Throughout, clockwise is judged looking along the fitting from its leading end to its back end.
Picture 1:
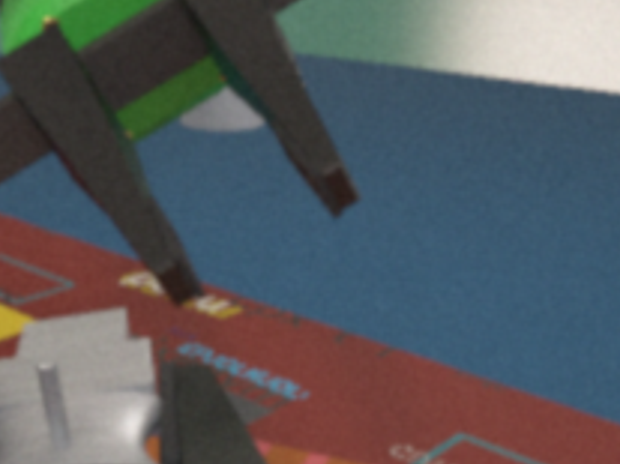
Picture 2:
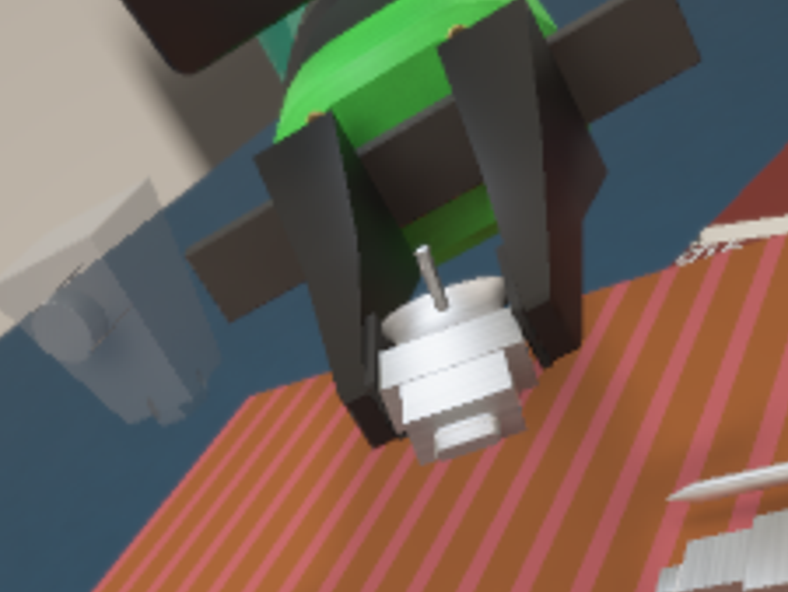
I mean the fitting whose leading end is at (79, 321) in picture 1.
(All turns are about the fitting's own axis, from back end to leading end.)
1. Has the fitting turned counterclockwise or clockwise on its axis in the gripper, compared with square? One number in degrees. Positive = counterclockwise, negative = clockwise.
-9
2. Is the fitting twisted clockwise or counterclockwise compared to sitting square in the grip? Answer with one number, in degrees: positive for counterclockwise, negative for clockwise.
-9
